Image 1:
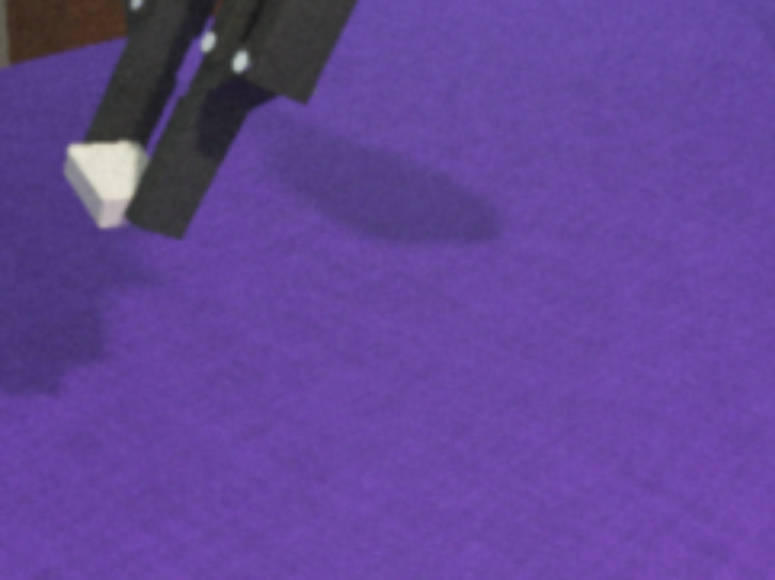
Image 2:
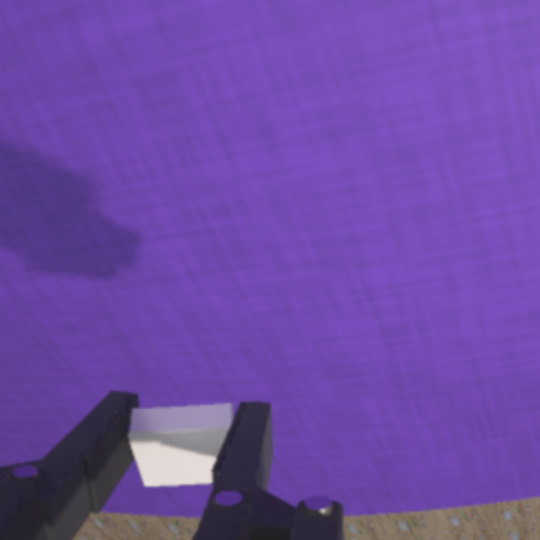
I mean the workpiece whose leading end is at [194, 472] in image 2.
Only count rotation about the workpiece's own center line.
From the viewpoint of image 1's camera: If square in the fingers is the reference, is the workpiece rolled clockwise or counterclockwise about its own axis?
Clockwise
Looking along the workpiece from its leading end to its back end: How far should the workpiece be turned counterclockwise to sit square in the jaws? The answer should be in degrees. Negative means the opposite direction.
11.1
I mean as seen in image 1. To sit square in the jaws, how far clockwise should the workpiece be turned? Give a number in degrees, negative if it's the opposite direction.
-11.1
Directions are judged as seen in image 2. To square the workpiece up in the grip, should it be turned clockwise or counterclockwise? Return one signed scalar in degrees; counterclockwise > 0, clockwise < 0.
-11.1
